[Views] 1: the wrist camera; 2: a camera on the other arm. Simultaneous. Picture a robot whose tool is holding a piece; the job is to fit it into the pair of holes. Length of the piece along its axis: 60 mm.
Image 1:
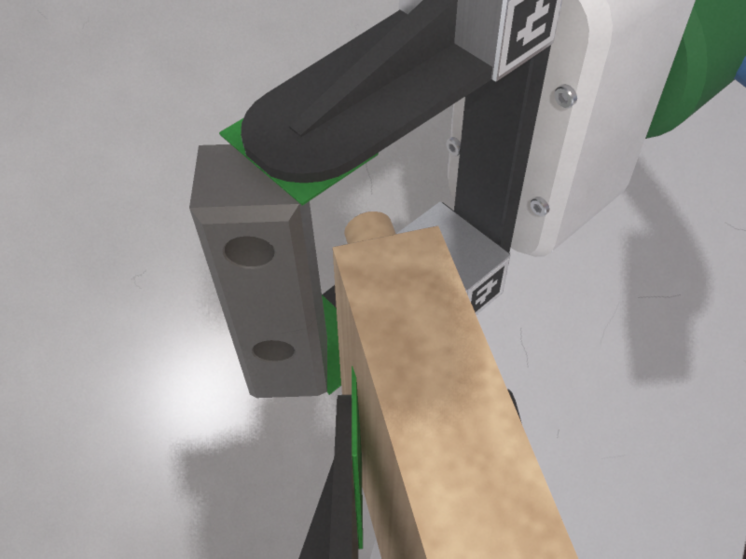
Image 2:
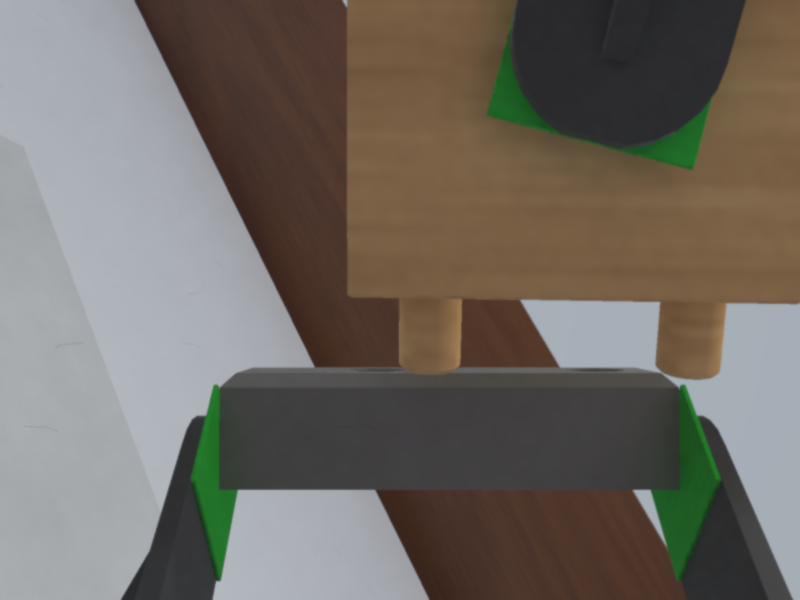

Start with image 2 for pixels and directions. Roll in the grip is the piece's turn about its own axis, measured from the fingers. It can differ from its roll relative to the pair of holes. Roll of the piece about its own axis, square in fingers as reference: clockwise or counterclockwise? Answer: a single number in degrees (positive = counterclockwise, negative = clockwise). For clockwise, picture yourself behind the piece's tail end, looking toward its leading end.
-1

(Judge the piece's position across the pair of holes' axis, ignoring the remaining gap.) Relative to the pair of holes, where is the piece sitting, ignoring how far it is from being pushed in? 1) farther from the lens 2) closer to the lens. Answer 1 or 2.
2

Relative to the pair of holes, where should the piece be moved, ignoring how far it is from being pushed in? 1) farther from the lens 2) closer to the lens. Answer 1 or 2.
1

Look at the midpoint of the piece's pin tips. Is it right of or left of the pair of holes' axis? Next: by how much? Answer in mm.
Right, 9.8 mm

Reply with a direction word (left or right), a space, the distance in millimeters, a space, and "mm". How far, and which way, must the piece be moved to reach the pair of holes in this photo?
left 9.8 mm

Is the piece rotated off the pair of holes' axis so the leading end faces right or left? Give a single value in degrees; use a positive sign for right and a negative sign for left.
-3

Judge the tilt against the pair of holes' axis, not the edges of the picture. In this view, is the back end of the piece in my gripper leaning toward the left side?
No

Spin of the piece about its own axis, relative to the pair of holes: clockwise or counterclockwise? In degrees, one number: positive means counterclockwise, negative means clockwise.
-1

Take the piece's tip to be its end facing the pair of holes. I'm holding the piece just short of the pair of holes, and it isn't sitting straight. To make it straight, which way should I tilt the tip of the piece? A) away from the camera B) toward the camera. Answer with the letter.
B

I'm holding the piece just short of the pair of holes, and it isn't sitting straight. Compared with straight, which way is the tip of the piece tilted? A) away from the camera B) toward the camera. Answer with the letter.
A

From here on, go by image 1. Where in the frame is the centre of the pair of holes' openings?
[262, 307]

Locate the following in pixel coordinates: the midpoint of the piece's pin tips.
[367, 286]

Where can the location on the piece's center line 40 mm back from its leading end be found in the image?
[436, 498]

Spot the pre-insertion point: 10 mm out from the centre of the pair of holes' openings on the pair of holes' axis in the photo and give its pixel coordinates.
[259, 353]

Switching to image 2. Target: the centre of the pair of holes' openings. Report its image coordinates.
[485, 369]

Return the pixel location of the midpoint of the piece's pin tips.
[557, 369]

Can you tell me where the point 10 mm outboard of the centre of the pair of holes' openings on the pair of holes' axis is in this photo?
[484, 303]

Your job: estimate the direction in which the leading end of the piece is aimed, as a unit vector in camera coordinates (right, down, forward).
[-0.01, 0.98, 0.21]

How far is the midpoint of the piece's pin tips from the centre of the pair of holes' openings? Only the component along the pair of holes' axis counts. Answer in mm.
1.2 mm

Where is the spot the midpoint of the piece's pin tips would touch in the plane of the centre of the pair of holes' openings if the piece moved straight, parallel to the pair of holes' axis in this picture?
[557, 379]

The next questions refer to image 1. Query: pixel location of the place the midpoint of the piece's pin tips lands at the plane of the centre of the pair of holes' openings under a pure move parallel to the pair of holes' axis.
[367, 280]

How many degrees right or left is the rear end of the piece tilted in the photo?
13° right.

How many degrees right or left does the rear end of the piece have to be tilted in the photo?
13° left.
